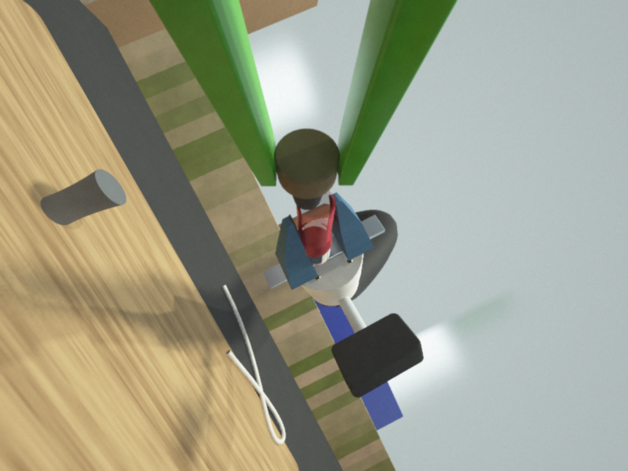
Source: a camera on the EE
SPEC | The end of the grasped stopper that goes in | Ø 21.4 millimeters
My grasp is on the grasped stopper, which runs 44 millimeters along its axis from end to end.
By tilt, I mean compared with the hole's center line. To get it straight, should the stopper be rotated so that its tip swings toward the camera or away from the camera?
Toward the camera

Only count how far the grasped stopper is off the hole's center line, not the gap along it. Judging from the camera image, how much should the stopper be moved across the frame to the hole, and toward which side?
5 mm toward the right
